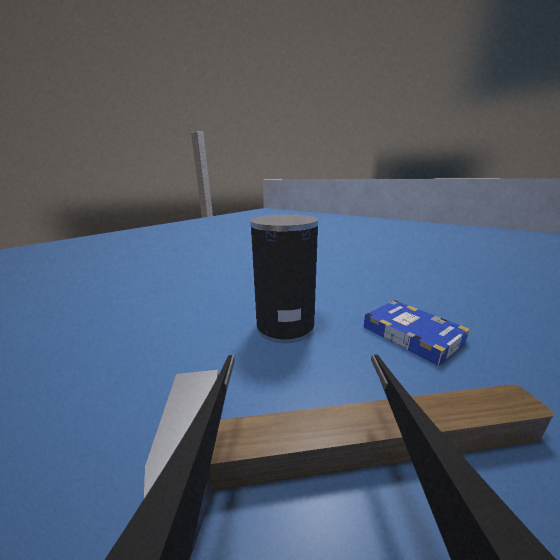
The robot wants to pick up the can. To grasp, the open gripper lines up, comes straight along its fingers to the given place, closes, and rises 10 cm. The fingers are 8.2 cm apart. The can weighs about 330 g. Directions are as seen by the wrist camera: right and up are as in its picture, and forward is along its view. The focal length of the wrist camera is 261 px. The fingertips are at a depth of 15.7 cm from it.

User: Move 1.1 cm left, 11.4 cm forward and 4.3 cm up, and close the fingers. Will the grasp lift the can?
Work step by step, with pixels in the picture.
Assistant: Open fingertips: (243, 283) and (322, 283)
Their height above the table: 5.8 cm
Way in: clear.
The fingers overlap it by 2.4 cm from their tips.
Width at the pads: 6.2 cm
Once gripped, the pads press on it about 20° from head-on.
Weight: about 330 g
Center of mass: (284, 277)
The pads can hold that.
Answer: Yes.

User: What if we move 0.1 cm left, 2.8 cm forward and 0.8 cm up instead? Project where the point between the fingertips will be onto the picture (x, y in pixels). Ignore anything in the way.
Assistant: (297, 334)

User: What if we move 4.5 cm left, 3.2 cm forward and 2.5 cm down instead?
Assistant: (236, 378)

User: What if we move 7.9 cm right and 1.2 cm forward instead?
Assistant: (422, 351)

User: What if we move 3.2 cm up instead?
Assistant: (302, 304)

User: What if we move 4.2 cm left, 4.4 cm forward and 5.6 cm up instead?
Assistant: (243, 267)

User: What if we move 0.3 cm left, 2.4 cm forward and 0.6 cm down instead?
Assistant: (295, 355)

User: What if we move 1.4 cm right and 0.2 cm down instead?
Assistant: (325, 359)

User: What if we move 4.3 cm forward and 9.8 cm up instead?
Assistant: (297, 213)
